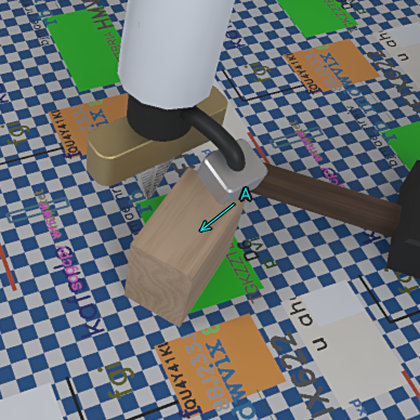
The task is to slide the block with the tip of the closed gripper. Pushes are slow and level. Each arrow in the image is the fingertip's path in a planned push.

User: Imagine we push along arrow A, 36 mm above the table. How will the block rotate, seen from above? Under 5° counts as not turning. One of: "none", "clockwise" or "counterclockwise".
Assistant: none
